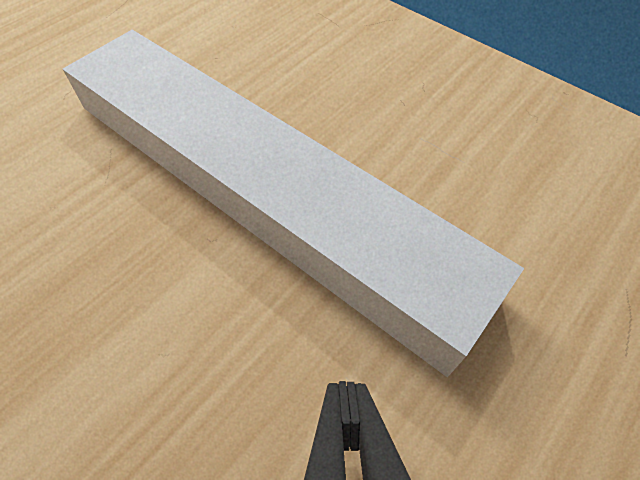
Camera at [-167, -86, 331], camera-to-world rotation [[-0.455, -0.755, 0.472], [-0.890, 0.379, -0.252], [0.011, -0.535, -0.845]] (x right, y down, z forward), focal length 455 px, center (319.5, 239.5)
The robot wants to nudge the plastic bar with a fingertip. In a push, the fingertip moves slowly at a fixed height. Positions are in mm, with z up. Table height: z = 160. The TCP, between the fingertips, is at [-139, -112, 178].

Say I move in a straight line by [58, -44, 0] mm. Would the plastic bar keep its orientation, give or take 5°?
No

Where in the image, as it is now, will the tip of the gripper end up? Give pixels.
[372, 216]

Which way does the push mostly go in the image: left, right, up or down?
up

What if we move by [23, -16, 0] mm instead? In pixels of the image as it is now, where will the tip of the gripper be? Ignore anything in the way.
[355, 316]

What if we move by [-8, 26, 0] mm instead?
[284, 458]
